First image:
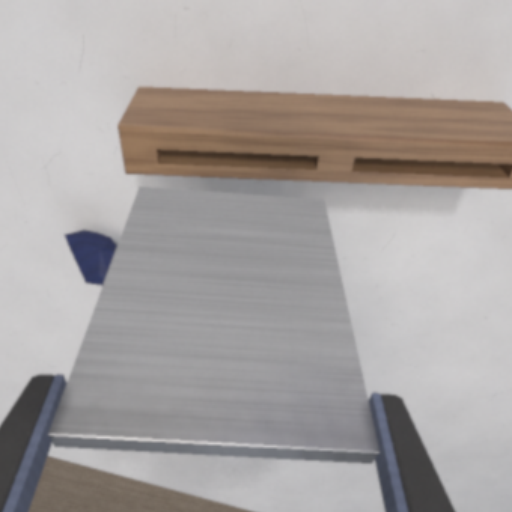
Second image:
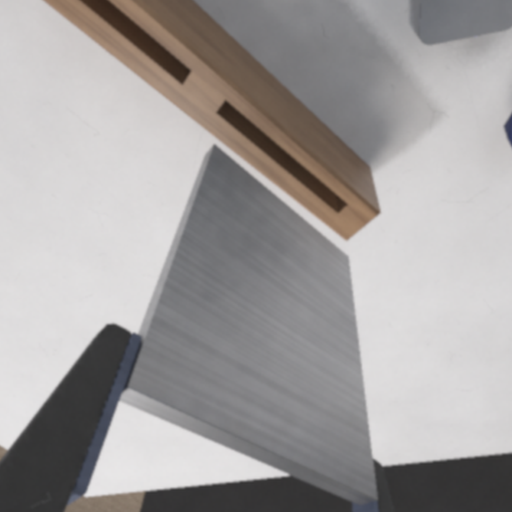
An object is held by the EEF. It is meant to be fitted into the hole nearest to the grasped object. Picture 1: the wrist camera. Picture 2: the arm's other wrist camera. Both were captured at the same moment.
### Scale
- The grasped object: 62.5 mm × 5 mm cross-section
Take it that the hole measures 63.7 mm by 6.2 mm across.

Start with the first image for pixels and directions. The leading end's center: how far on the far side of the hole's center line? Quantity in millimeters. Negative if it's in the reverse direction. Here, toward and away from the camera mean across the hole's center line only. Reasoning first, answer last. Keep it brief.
The first image: leading end at (232, 199), hole at (237, 159)
The second image: leading end at (283, 209), hole at (287, 162)
Let g be the gap along the axis, d the offset away from the first image's camera, and s the offset to the right in the first image
s ≈ -1.2 mm
In the first image it looks 13.0 mm out along the axis: 0.46 g + 0.89 d + 0.01 s = 13.0
In the second image it looks 15.7 mm out along the axis: 0.44 g - 0.7 d - 0.57 s = 15.7
Solving: g = 31.5 mm, d = -1.7 mm
Final answer: -1.7
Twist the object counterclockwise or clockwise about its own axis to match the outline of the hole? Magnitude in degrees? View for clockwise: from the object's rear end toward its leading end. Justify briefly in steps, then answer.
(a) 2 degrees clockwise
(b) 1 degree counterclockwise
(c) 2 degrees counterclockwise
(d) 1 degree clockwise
Across its leading end, its midline runs from (140, 192) to (323, 205)
Matched to the hole, that would run from (140, 195) to (323, 202)
So it's rolled about 2° clockwise
Final answer: c
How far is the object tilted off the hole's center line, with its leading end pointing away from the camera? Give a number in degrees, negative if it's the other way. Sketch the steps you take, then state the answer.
If it were straight, the object would be seen about 32° from end-on
It's seen about 32° from end-on
Its rear end leans 32 - 32 = 0°
Final answer: 0
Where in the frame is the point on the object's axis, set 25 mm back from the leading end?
(229, 244)
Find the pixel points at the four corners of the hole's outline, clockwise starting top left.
(156, 149), (319, 155), (316, 170), (158, 163)
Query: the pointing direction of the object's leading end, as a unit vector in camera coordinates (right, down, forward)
[0.02, -0.68, 0.73]
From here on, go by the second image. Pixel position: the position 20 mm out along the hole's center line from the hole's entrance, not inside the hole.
(285, 187)
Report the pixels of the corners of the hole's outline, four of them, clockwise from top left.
(225, 99), (348, 204), (337, 213), (215, 112)
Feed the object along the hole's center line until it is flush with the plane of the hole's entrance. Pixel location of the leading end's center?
(286, 166)
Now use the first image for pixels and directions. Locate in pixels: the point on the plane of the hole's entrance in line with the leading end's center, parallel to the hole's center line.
(235, 155)
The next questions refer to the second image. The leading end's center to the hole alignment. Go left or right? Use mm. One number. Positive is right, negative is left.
+0.1
